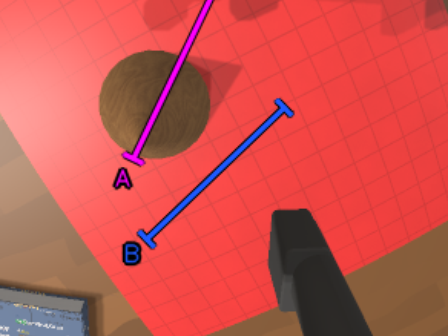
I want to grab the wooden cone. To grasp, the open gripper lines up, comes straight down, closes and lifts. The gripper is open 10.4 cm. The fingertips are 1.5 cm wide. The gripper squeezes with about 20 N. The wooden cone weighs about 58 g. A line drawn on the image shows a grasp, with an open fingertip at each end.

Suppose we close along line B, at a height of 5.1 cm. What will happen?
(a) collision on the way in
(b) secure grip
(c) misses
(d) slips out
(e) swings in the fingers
c
